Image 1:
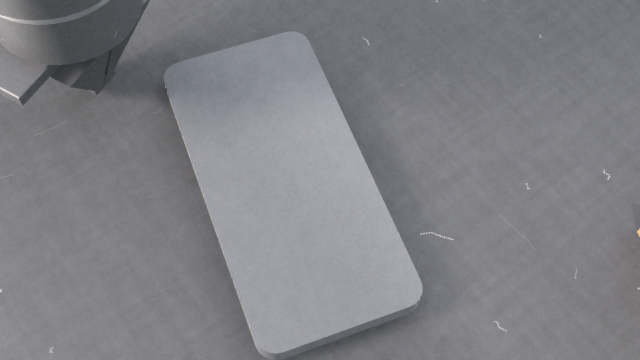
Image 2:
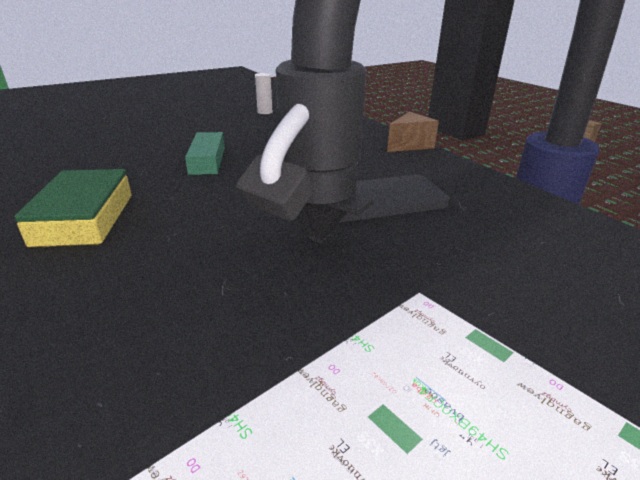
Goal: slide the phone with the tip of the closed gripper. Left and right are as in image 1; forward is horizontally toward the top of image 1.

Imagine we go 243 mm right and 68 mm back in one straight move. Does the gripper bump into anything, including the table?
Yes
